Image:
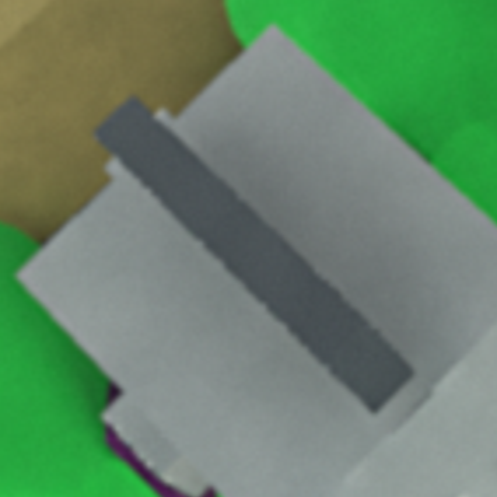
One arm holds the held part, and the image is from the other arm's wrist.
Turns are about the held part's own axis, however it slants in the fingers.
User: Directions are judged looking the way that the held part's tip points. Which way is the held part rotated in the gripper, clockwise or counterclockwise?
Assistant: Clockwise

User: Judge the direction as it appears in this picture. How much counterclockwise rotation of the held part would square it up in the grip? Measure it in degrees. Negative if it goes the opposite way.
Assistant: -2

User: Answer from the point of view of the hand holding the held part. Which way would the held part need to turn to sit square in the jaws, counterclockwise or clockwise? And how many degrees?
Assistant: Counterclockwise, 2°

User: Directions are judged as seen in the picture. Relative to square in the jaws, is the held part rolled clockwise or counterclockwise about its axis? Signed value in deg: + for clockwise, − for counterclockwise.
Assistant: -2

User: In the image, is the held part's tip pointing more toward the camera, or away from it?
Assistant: Toward
